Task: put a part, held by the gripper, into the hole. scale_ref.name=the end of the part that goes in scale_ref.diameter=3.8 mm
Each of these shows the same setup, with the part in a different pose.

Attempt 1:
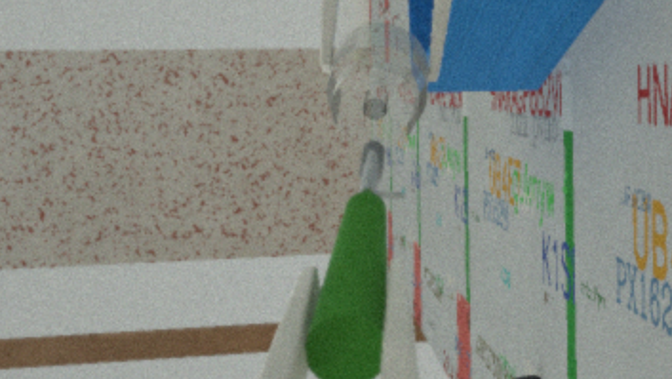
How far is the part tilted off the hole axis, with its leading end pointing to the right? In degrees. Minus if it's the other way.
0.0
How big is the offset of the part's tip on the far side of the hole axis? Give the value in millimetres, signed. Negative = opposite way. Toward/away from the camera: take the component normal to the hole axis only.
+1.4
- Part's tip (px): (373, 150)
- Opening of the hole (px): (375, 109)

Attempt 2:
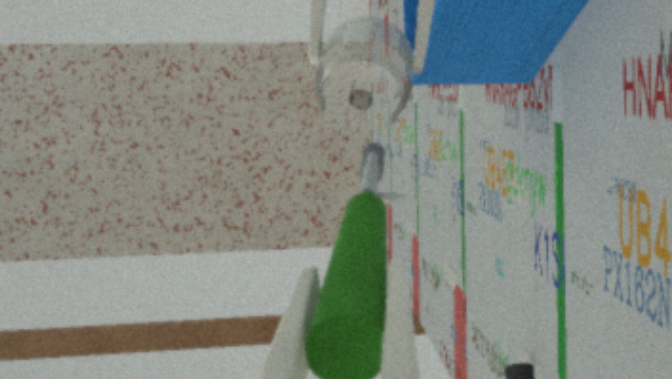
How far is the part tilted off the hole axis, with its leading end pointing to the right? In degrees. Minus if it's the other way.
0.0
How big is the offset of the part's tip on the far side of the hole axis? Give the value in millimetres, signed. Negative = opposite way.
-0.8
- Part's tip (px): (374, 152)
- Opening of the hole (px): (360, 99)

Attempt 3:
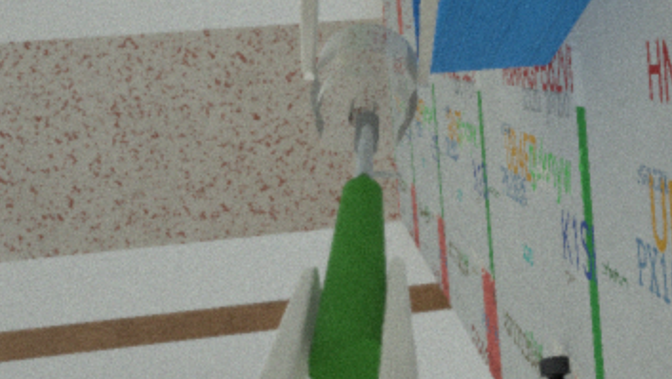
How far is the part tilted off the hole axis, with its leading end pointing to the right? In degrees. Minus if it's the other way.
-1.5
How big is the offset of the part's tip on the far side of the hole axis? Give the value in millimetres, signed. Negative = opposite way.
-0.8
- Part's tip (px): (367, 120)
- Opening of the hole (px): (361, 118)

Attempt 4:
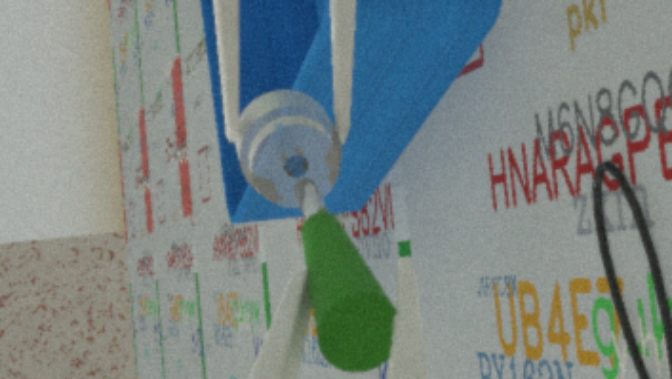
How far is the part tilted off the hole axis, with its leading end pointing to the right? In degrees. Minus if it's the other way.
+0.3
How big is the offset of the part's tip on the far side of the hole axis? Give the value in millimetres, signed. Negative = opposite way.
-0.1
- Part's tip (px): (305, 188)
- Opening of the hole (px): (296, 166)

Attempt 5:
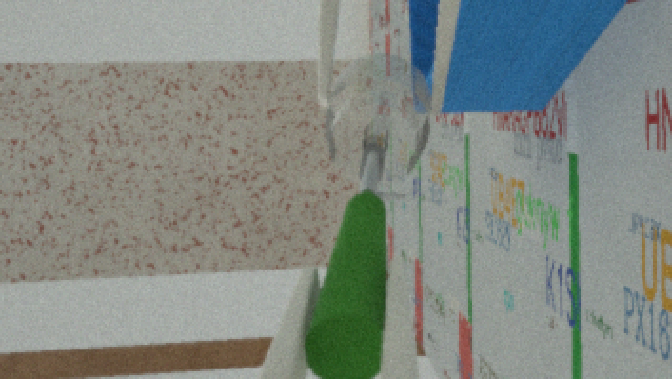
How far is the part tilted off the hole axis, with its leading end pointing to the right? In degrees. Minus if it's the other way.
0.0
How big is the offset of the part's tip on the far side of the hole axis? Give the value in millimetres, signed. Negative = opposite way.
0.0
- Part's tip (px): (374, 152)
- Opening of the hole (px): (374, 146)
